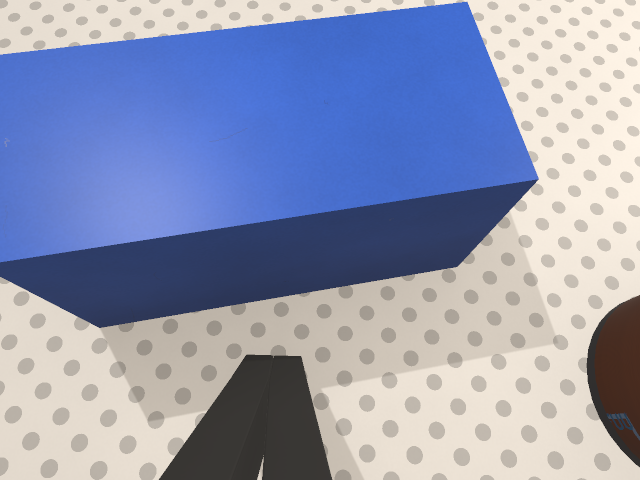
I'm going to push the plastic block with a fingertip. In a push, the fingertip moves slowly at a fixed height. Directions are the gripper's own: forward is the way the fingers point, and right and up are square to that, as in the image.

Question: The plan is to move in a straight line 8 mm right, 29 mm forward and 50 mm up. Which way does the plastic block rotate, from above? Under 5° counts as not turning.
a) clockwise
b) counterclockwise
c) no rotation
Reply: b

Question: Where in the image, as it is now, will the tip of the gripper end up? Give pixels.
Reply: [305, 219]
